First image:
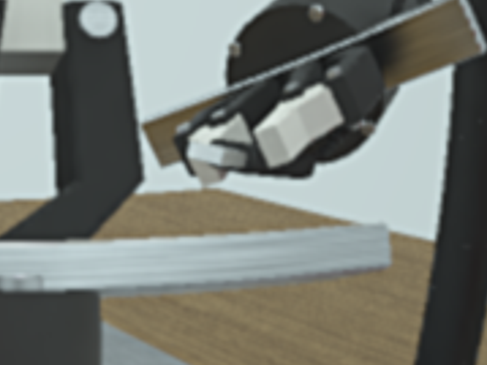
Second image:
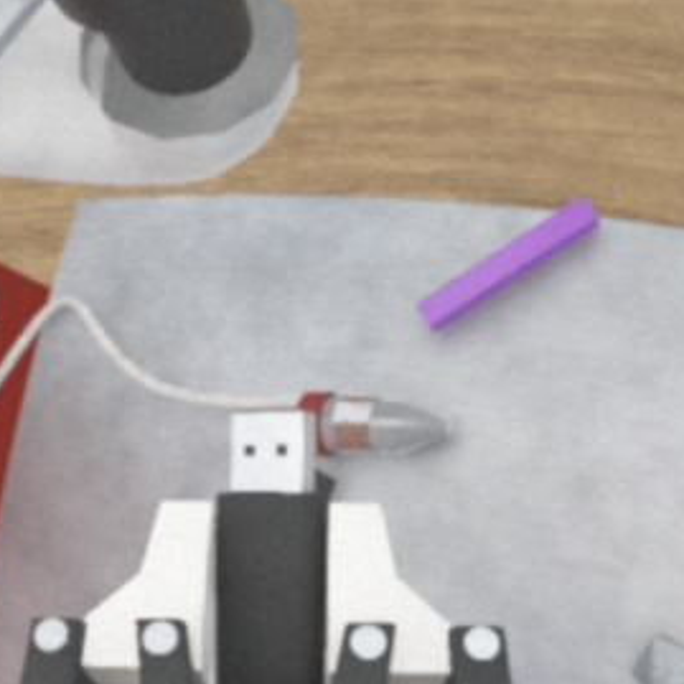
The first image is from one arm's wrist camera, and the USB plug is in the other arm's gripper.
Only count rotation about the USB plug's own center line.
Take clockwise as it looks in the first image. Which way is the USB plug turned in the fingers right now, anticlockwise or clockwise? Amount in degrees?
Clockwise, 26 deg
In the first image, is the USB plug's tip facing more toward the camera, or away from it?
Toward
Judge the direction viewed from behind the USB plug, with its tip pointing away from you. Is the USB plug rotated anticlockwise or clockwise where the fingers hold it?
Anticlockwise
